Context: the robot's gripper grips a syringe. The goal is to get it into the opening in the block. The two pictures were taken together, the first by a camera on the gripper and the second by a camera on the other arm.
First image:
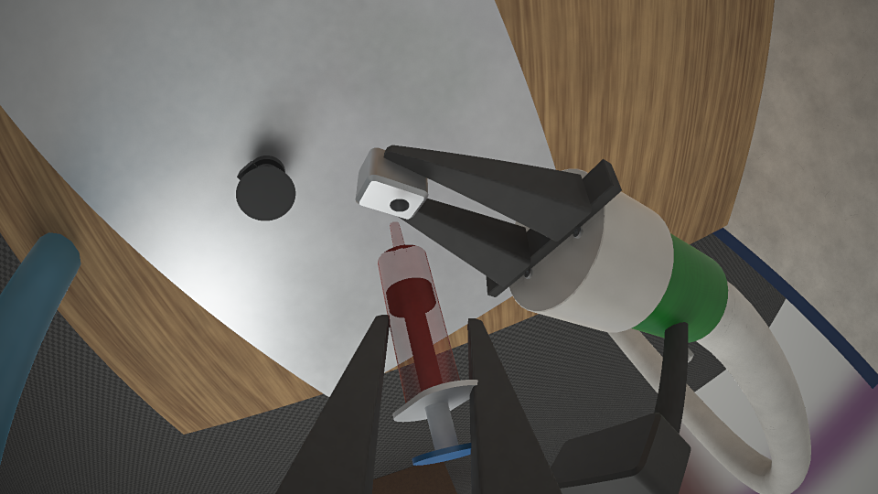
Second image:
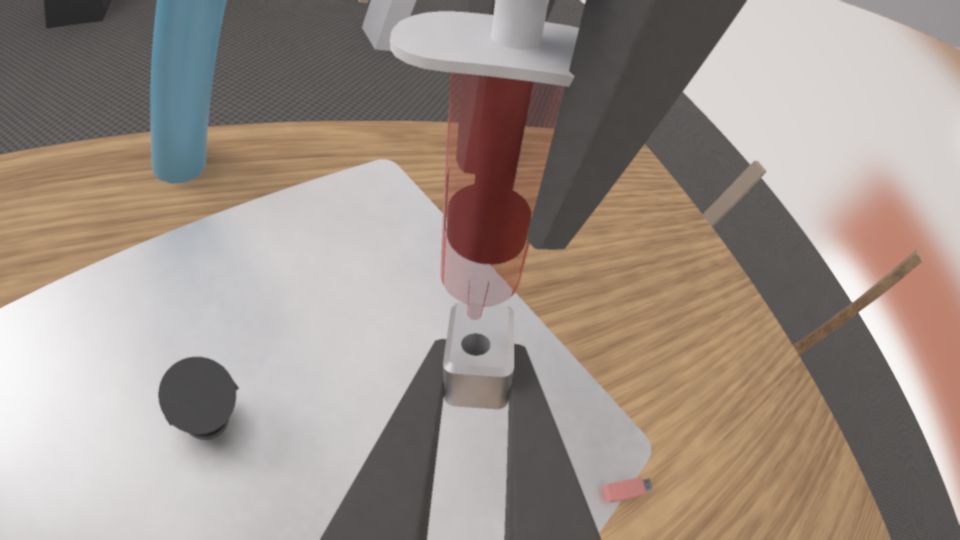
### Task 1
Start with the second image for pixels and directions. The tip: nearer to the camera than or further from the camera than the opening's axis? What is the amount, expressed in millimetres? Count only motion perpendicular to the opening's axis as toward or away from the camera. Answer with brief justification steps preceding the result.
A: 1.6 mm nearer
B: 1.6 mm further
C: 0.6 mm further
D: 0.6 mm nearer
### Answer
The second image: tip at (474, 313), opening at (475, 344)
The first image: tip at (394, 224), opening at (399, 205)
Let g be the gap along the axis, d the offset away from the second image's camera, and s the offset to the right in the second image
s ≈ -0.8 mm
In the second image it looks 7.0 mm out along the axis: 0.64 g + 0.76 d = 7.0
In the first image it looks 6.8 mm out along the axis: 0.74 g - 0.25 d - 0.62 s = 6.8
Solving: g = 9.1 mm, d = 1.6 mm
=> B
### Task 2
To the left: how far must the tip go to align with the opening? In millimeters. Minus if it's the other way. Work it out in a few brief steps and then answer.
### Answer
Tip at (474, 313), opening at (475, 344)
Gap along the axis ≈ 9.1 mm
Pushed straight in, it lands at (473, 339)
Its miss has a component of 3.1 px to the left
Scale that way ≈ 4.11 px/mm
Offset = 3.1 / 4.11 = 0.8 mm
=> -0.8
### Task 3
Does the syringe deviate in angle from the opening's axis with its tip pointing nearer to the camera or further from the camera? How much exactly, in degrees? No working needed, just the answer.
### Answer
Further, 10 degrees
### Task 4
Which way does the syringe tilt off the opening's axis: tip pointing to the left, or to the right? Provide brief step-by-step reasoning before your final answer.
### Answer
Tip at (474, 313)
50 mm back along its center line: (502, 129)
If it were straight, that would be at (485, 102)
The difference has a component of 18.2 px to the right
At about 6.33 px/mm, that's 18.2 / 6.33 = 2.9 mm
Its back end leans asin(2.9 / 50) = 3° that way, so its tip points to the left
=> Left
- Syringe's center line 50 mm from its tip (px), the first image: (424, 357)
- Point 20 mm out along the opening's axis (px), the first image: (398, 249)
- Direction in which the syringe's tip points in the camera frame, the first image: [-0.23, -0.80, 0.55]
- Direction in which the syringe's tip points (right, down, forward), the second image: [-0.09, 0.63, 0.77]
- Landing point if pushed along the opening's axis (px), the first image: (395, 205)
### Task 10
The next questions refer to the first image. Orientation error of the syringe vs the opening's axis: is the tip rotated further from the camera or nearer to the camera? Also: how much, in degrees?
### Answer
Nearer, 1 degree
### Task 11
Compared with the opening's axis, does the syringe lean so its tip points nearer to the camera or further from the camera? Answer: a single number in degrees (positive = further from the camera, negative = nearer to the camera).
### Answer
-1
